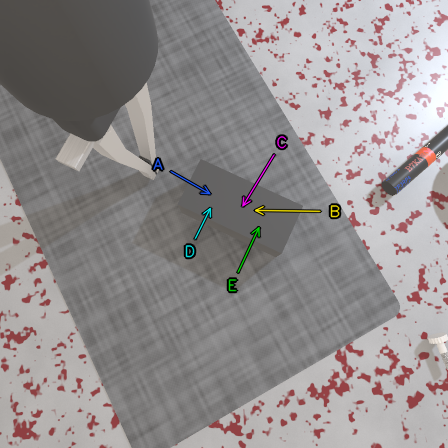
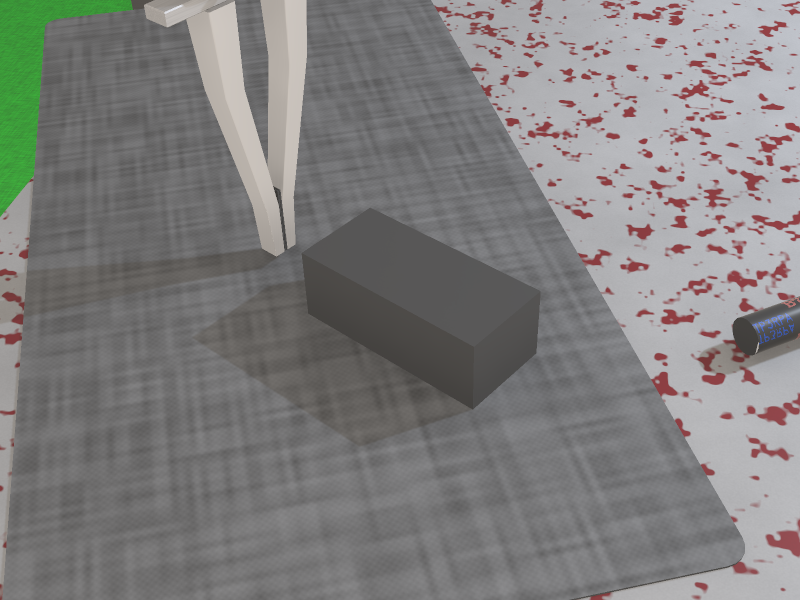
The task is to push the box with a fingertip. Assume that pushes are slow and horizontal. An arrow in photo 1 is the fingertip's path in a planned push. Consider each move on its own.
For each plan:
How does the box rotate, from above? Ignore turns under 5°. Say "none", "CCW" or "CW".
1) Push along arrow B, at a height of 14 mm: none
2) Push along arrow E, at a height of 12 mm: CCW
